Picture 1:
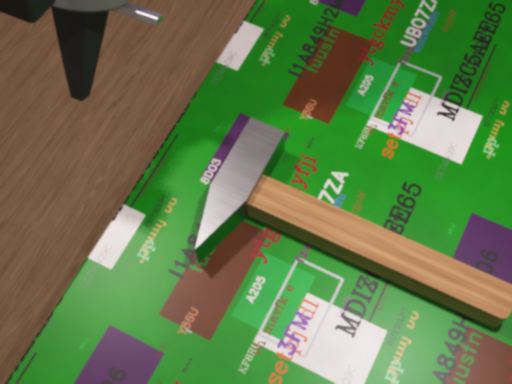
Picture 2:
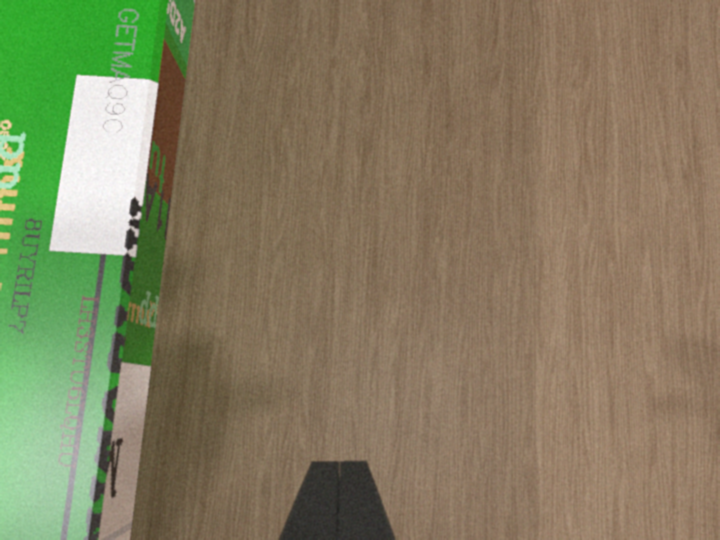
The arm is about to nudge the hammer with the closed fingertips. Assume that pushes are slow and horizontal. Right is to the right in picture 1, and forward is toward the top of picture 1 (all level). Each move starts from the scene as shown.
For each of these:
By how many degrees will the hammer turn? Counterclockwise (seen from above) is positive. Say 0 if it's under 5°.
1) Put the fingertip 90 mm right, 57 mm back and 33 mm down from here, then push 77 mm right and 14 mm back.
0
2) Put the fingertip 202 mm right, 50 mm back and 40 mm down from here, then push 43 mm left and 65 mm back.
-41
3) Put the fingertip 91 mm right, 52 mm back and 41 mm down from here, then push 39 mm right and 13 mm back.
0
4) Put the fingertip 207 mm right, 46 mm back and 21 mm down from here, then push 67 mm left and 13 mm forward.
21
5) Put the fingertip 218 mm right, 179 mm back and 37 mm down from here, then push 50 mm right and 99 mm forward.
35
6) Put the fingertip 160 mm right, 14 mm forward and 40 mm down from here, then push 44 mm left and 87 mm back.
26
